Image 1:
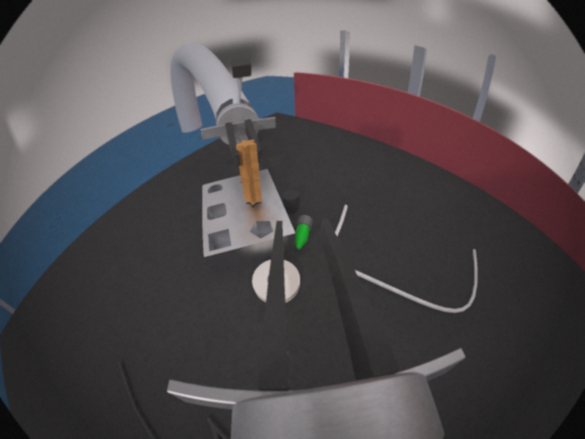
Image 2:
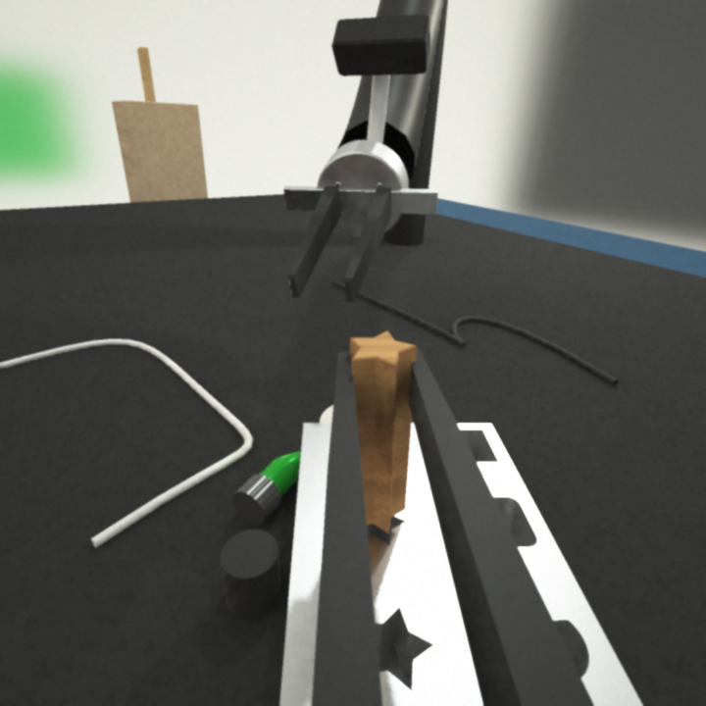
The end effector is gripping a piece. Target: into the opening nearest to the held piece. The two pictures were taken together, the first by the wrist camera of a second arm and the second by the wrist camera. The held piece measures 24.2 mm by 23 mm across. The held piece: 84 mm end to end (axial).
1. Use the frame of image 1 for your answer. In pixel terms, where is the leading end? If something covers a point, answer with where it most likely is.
[253, 199]

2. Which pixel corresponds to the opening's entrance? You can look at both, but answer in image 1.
[254, 201]

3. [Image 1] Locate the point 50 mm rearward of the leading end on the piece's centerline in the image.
[249, 168]

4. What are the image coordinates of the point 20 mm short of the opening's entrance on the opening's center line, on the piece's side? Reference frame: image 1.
[251, 190]

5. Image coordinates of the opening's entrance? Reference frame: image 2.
[377, 521]

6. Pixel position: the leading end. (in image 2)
[377, 511]

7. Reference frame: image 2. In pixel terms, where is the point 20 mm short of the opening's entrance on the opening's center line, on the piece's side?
[380, 488]

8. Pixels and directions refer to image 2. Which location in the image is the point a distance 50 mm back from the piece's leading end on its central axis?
[378, 423]

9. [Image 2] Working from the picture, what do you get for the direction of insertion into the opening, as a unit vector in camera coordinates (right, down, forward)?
[-0.04, 0.89, 0.46]

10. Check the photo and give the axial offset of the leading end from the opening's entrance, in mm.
4 mm

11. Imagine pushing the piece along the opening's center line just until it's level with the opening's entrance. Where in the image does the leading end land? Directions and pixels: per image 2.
[376, 518]

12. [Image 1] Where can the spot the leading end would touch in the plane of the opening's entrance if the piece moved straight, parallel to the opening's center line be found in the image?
[254, 202]

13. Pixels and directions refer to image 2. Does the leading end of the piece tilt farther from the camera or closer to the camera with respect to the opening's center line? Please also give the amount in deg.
Farther, 3°

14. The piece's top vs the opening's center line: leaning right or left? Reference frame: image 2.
Left

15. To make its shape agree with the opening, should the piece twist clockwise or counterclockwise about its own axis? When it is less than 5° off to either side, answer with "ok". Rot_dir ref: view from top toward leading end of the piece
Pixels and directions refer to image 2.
ok

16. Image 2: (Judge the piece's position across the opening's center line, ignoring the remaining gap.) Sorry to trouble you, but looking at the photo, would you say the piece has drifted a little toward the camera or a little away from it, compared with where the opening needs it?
away

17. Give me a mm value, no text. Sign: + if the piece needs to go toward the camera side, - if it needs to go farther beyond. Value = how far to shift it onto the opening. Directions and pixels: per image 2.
2

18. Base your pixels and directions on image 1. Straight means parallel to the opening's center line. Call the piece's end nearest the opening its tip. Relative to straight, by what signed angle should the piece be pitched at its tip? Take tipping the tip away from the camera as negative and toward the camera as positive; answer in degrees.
-3°

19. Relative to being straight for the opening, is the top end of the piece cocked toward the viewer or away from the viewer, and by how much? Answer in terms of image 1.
Away from the viewer, 3°
